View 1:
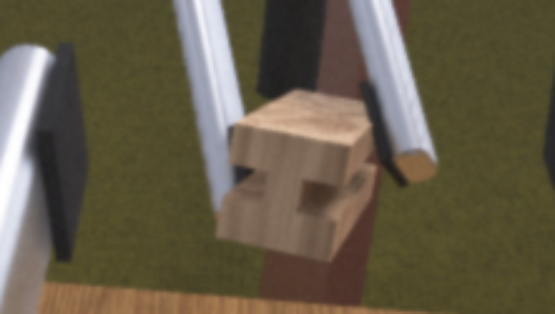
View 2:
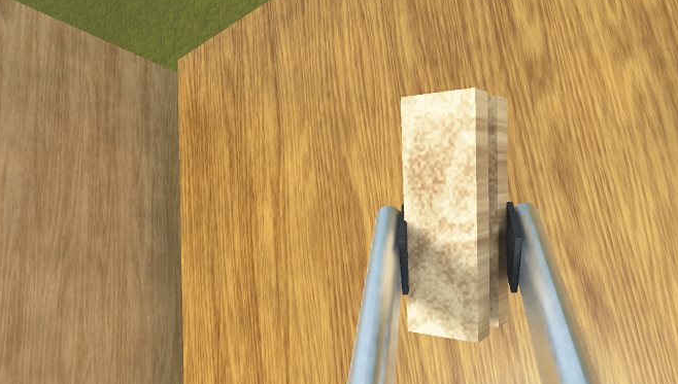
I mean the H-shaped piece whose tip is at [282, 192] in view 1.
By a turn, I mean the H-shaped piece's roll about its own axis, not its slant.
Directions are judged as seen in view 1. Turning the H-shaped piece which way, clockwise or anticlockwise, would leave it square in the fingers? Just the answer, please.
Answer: Anticlockwise
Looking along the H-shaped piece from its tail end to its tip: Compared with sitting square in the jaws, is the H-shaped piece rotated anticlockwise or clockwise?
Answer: Anticlockwise
